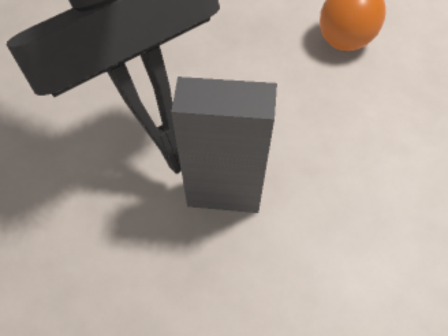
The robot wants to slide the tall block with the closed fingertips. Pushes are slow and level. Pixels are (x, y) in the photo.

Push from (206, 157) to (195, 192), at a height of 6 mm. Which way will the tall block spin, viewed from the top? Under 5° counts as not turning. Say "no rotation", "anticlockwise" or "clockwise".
anticlockwise
